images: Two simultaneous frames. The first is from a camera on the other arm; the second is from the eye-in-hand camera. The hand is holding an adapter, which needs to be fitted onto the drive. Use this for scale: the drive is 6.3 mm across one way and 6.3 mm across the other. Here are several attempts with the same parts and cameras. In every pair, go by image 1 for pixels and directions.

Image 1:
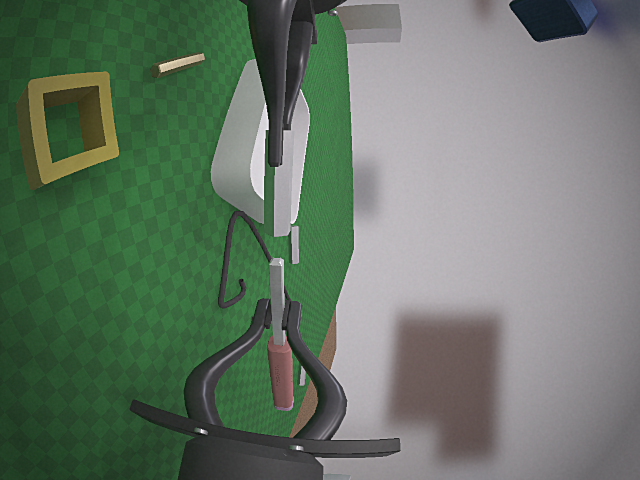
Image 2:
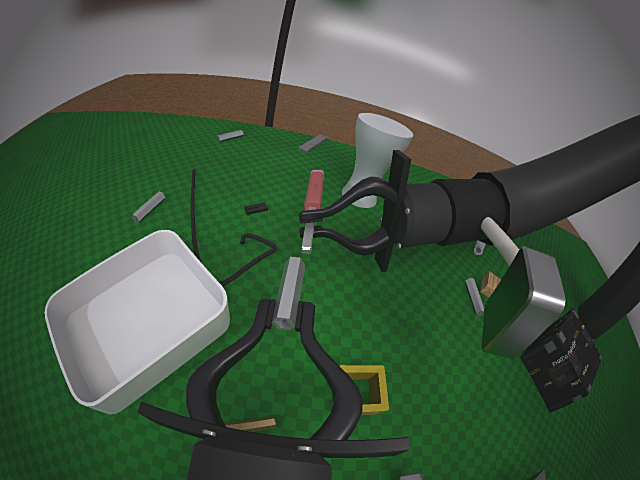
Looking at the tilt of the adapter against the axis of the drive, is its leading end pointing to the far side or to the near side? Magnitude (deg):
1° to the near side
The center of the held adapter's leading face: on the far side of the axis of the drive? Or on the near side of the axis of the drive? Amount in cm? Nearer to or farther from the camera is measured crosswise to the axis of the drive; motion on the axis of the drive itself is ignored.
0.60 cm to the far side

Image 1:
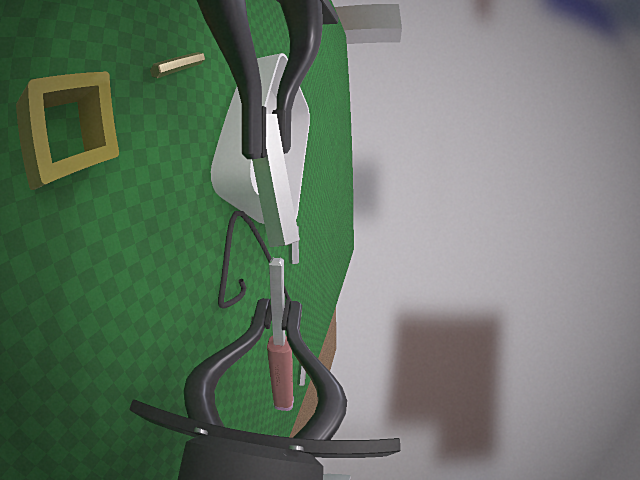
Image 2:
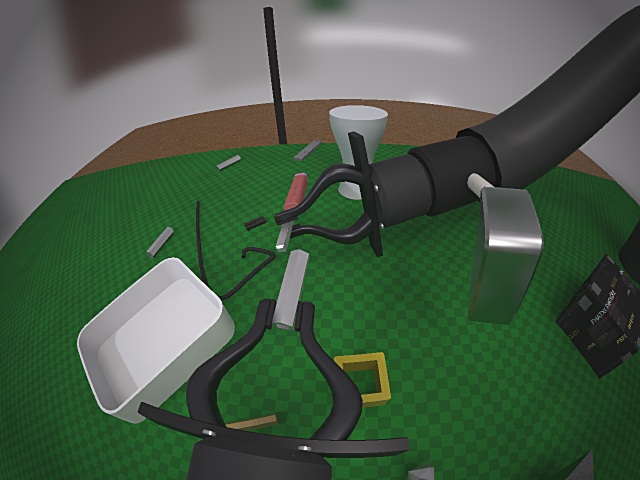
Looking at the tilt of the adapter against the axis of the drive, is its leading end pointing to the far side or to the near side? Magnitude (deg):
12° to the near side
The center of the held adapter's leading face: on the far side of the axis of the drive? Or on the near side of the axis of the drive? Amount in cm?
2.01 cm to the near side

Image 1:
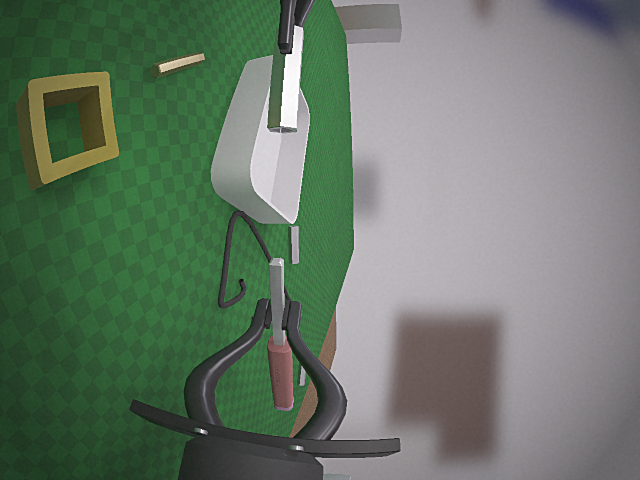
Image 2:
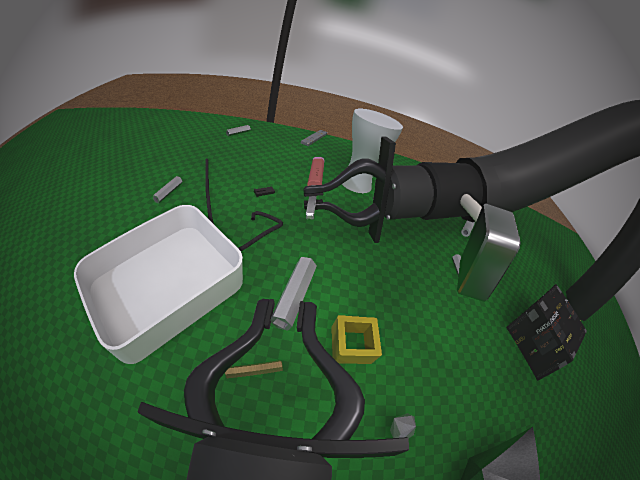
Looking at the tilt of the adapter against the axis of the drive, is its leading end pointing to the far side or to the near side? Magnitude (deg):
12° to the near side
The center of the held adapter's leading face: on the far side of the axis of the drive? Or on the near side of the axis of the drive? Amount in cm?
0.37 cm to the near side

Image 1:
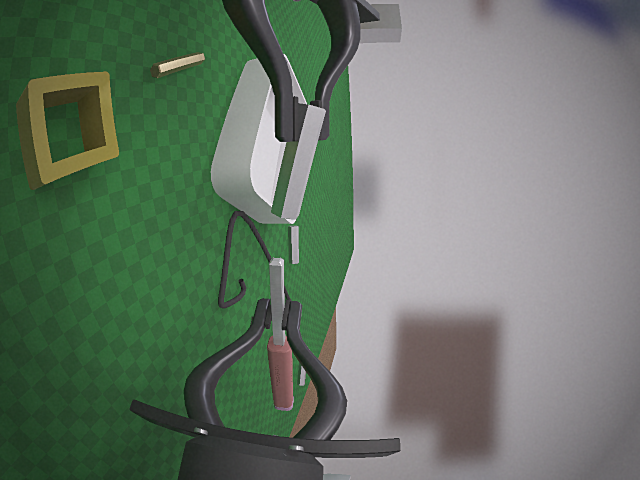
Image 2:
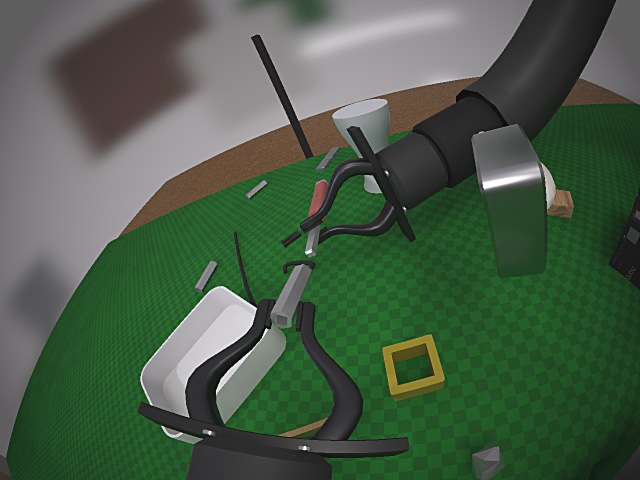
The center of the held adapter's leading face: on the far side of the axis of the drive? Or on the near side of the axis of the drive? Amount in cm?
0.07 cm to the near side

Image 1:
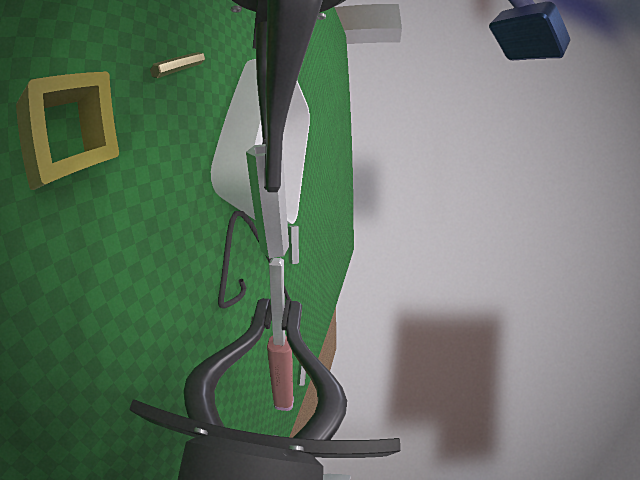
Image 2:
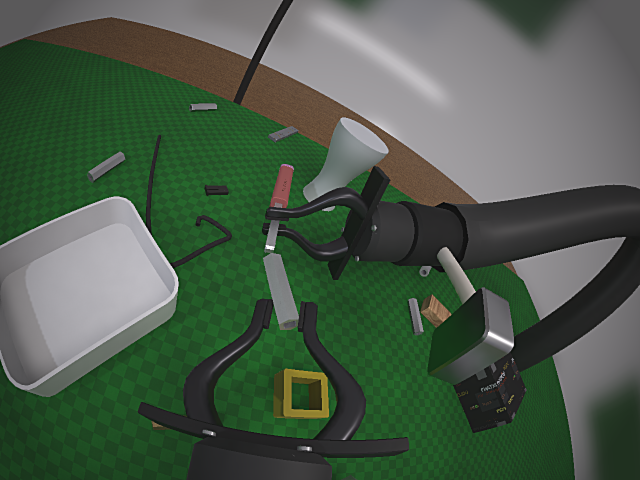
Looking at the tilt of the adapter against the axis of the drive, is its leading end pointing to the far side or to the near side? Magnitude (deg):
18° to the far side
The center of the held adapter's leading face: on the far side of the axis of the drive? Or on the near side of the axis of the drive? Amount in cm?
0.30 cm to the near side

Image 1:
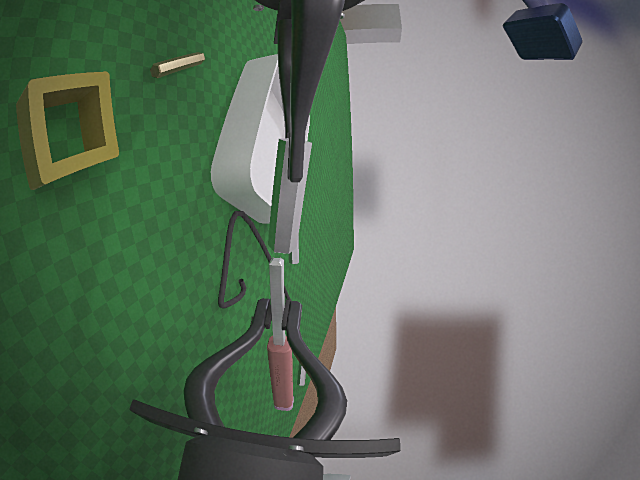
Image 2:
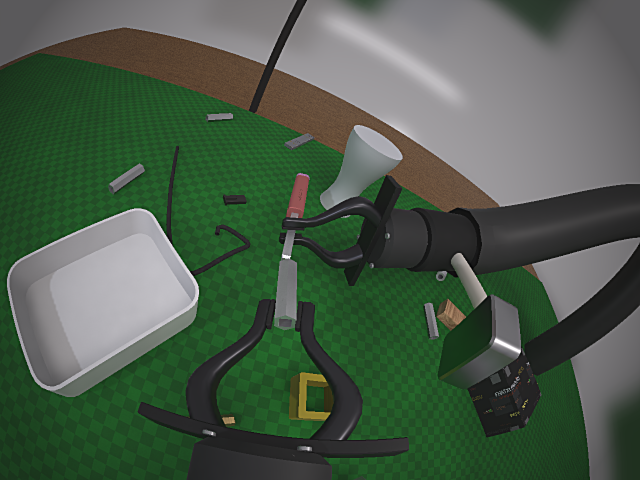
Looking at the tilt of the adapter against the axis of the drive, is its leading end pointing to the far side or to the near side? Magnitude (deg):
5° to the far side
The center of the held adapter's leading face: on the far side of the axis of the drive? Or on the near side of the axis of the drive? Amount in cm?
0.29 cm to the near side
